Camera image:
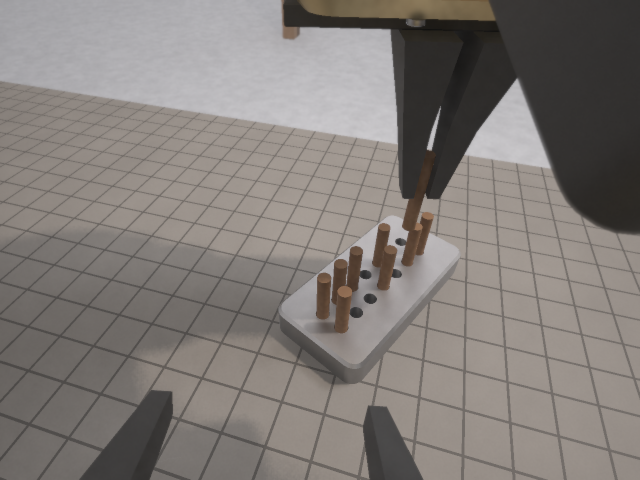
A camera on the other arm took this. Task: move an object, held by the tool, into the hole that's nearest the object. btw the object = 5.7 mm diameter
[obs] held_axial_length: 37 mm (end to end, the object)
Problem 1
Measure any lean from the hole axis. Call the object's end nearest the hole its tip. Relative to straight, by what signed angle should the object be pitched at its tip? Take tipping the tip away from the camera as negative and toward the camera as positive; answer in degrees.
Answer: +2°
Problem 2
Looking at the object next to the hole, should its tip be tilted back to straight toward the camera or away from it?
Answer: Its tip should be tilted back toward the camera.
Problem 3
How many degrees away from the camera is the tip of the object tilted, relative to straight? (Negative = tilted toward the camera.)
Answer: 2°
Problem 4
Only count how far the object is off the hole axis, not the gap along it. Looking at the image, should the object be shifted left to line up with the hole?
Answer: Yes
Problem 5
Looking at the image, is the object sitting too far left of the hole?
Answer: No
